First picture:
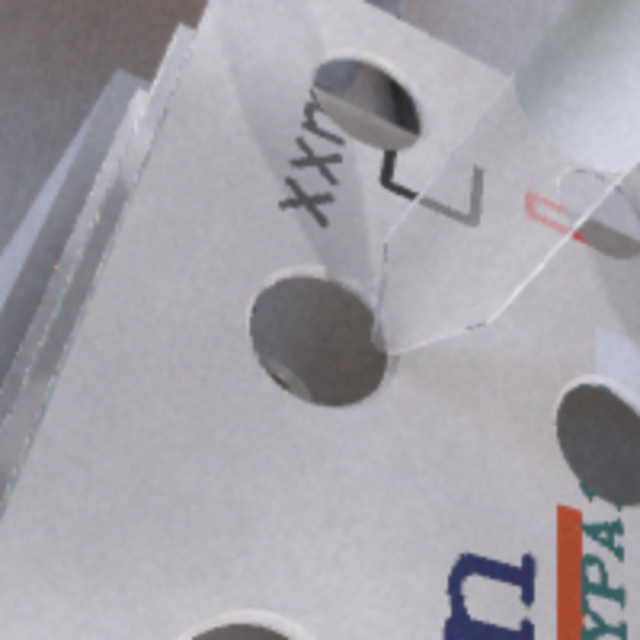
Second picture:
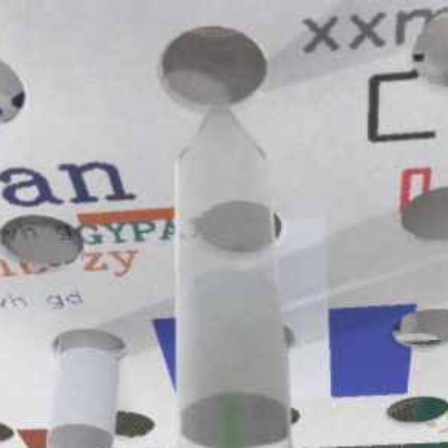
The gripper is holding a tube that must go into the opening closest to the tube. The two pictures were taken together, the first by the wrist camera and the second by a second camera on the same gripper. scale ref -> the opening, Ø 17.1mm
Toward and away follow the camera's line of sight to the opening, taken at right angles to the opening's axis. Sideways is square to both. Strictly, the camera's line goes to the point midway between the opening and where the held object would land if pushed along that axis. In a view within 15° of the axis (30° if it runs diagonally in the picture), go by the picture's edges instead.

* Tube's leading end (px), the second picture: (219, 112)
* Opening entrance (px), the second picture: (214, 72)
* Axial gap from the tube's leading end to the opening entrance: 2.4 mm
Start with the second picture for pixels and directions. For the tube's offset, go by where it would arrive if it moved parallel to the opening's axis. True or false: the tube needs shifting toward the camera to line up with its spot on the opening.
True
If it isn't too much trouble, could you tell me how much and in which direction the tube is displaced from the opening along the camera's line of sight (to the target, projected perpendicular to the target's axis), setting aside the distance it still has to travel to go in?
6.3 mm away from the camera
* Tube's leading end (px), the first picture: (387, 340)
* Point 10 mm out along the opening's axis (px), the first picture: (370, 286)
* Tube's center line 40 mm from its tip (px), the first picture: (580, 111)
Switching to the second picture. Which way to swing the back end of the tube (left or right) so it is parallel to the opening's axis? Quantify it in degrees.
Left, 2°
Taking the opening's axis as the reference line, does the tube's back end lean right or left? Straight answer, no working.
Right
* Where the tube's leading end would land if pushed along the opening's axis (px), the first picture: (376, 351)
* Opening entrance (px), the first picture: (326, 333)
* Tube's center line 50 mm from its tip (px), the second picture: (231, 361)
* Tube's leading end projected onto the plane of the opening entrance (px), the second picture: (219, 102)
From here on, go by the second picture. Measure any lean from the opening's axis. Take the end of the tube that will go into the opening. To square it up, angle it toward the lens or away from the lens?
Toward the lens
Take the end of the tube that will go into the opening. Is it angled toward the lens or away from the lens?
Away from the lens
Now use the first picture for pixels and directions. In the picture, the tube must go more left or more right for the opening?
More left
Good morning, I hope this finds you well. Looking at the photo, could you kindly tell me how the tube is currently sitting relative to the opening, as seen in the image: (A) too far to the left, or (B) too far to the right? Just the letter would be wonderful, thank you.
B
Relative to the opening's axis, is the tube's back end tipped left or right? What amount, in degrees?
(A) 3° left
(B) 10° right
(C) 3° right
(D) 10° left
A
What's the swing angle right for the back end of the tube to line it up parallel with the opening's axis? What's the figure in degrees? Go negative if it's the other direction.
+3
